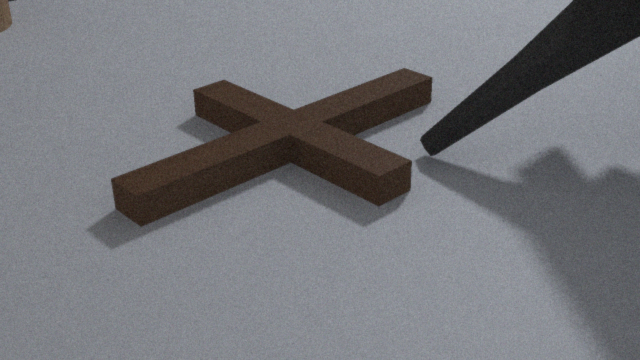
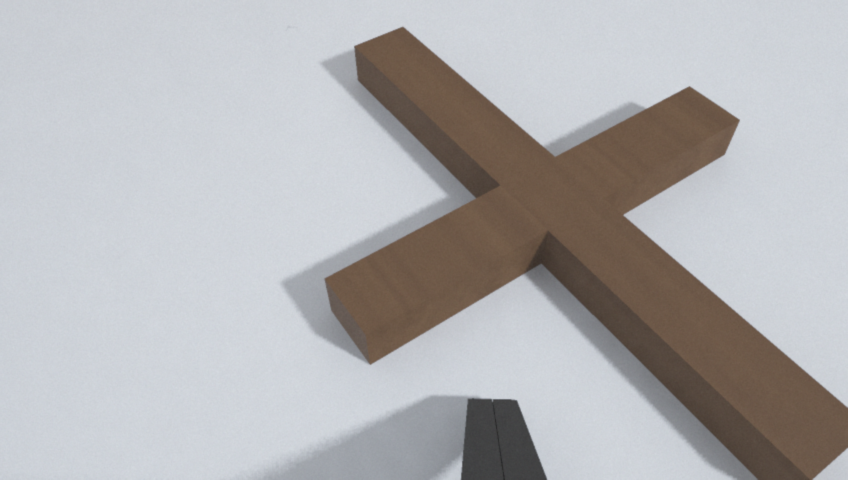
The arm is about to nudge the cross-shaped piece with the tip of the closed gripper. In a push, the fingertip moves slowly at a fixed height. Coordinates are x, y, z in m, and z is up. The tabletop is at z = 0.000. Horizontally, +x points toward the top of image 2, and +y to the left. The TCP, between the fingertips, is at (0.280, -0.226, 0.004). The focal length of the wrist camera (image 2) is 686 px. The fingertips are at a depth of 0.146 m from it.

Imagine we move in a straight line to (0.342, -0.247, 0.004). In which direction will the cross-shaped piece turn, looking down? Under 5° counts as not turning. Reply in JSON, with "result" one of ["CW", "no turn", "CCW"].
{"result": "no turn"}

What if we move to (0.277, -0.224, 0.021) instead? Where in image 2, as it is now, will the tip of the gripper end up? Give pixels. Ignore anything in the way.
(488, 385)

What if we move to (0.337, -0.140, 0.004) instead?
(154, 210)

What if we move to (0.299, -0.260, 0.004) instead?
(634, 330)

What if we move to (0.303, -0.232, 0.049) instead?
(530, 181)
